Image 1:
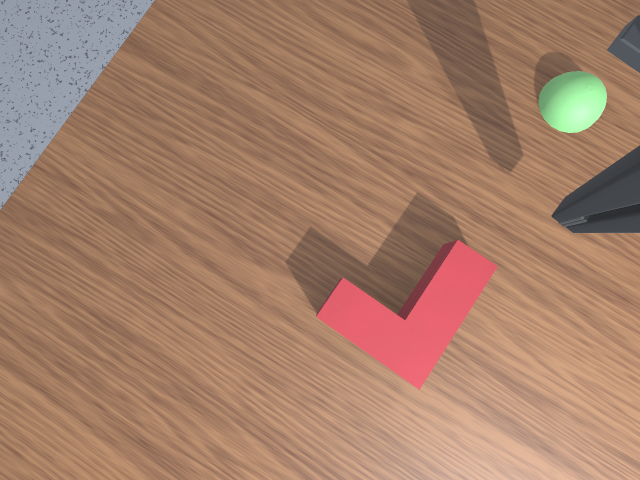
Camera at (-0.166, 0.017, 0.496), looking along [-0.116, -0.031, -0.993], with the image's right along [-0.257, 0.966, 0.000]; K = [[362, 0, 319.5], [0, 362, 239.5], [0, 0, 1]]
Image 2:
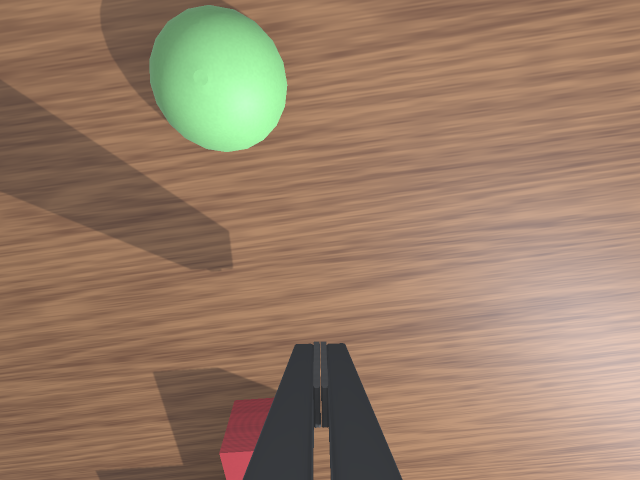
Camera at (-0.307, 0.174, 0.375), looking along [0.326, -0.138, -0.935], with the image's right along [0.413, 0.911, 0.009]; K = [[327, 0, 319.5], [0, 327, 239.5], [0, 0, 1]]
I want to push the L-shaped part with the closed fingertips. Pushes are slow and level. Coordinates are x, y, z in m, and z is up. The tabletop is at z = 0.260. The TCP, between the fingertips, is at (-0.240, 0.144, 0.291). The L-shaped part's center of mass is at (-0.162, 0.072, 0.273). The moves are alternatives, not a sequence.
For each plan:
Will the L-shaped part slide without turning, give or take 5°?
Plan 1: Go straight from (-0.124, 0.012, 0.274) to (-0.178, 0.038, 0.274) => No.
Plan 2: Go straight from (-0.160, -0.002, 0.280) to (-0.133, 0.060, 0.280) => No.
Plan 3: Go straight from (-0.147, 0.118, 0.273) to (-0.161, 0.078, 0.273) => Yes.
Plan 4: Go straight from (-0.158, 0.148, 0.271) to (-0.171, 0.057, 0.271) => No.
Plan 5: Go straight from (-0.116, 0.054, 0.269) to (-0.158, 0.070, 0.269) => Yes.
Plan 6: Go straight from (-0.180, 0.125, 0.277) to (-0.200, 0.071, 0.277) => No.
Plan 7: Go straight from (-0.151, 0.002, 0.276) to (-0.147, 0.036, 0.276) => No.
